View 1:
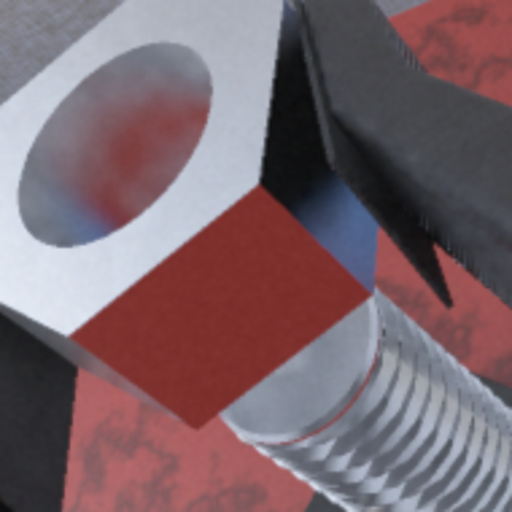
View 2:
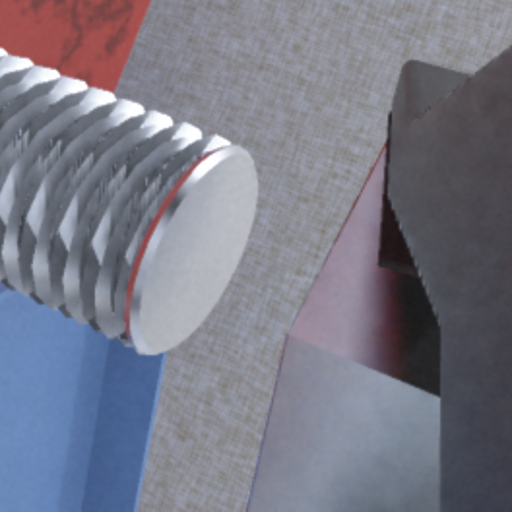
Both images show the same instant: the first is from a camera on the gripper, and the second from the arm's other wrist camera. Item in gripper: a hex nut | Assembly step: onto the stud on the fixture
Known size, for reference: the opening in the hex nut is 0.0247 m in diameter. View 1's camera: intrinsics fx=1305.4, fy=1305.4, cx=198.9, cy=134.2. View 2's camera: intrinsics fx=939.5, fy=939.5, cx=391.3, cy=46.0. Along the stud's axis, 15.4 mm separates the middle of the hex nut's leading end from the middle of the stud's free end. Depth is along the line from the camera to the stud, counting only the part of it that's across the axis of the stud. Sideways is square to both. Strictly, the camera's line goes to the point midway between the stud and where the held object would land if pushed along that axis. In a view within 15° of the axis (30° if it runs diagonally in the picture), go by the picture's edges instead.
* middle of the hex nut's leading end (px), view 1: x=227, y=244
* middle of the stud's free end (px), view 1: x=287, y=345
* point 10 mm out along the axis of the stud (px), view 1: x=240, y=308
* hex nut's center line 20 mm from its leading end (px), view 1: x=114, y=143
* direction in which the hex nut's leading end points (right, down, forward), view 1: [0.58, 0.56, 0.59]
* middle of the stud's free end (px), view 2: x=203, y=251
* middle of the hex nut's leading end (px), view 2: x=341, y=321
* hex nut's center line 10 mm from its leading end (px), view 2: x=430, y=357
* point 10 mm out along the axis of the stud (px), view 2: x=286, y=288
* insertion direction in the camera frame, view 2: [-0.90, -0.31, 0.29]
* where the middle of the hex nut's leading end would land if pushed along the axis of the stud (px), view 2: x=216, y=265
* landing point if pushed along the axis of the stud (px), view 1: x=300, y=305

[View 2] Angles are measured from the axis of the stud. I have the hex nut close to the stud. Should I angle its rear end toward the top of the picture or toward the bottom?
Bottom

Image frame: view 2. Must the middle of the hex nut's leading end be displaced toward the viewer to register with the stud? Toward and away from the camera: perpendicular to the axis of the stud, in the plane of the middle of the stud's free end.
yes

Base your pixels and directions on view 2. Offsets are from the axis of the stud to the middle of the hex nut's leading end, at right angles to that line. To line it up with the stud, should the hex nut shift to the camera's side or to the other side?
the camera's side

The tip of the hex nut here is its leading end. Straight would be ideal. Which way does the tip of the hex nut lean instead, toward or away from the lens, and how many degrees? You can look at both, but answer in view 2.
Toward the lens, 3°

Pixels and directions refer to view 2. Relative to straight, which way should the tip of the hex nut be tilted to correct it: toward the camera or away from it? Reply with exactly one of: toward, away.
away

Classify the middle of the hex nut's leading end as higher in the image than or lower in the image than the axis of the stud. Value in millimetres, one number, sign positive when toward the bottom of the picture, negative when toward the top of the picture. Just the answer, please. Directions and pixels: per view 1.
-4.5

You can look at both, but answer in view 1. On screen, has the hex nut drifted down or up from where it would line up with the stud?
Up
